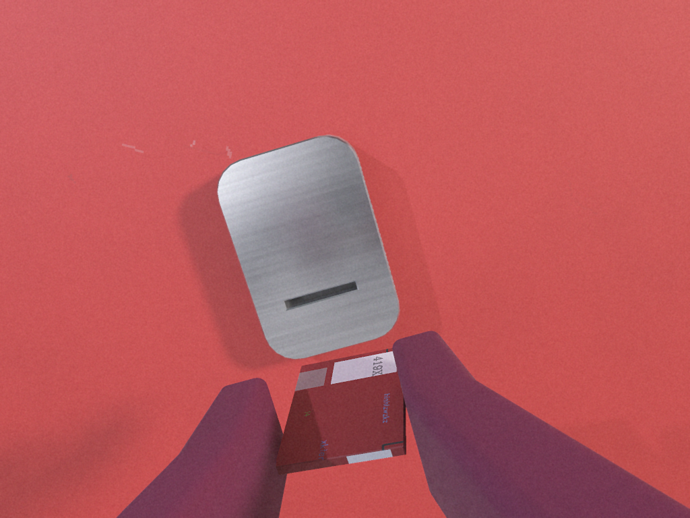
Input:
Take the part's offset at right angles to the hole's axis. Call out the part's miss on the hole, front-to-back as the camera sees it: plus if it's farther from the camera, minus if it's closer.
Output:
-4.7 mm

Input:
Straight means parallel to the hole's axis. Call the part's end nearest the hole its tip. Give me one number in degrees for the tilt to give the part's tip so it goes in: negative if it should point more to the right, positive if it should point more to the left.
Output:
+3°

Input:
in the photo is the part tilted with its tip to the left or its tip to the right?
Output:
right

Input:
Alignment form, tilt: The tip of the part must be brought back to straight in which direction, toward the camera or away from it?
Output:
The tip must be brought back 12° away from the camera.

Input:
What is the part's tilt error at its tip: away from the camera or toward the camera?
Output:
The tip is off by 12° toward the camera.

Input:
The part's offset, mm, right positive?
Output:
10.4 mm

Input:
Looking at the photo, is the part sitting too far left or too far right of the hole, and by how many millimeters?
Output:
Too far right, 10.4 mm
